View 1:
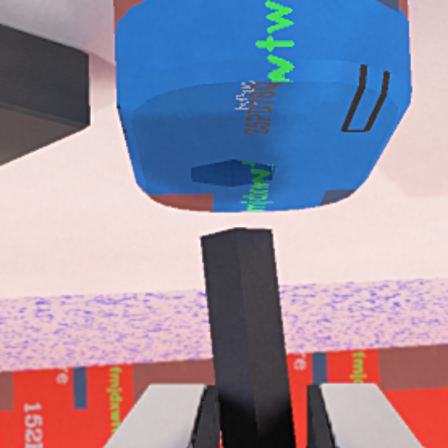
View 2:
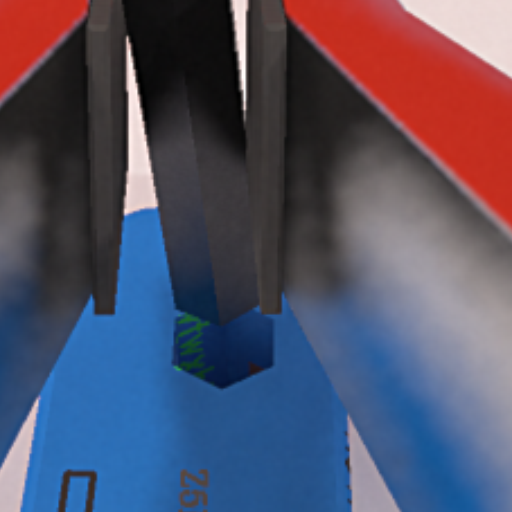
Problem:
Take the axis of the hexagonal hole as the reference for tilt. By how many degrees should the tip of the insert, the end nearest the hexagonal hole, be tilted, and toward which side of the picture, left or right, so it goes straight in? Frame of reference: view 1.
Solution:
4° to the right
